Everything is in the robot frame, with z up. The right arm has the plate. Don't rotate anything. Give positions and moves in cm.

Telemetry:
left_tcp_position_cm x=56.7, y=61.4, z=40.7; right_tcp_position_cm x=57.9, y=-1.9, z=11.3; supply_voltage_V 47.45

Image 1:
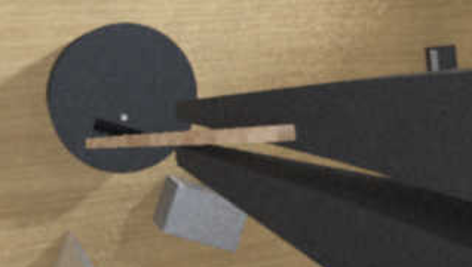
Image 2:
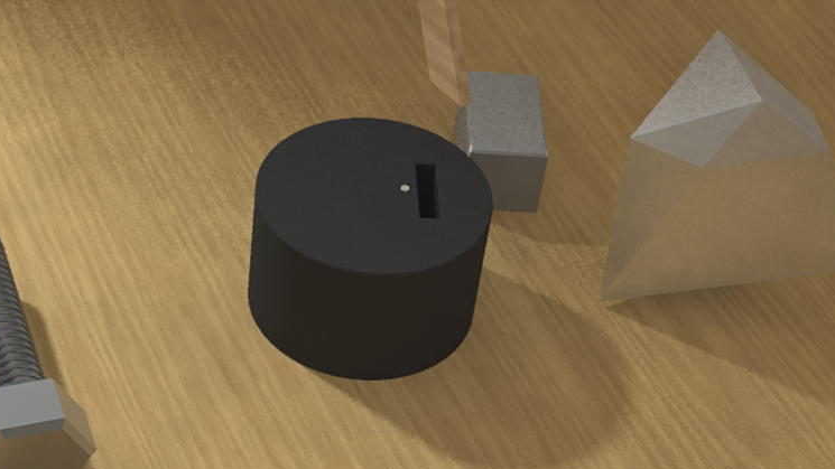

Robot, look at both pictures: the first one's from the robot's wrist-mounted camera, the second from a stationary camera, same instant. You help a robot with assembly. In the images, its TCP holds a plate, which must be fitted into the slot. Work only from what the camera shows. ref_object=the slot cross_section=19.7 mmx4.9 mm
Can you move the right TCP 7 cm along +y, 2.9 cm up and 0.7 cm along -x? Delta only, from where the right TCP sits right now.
x=-0.7, y=7.0, z=2.9
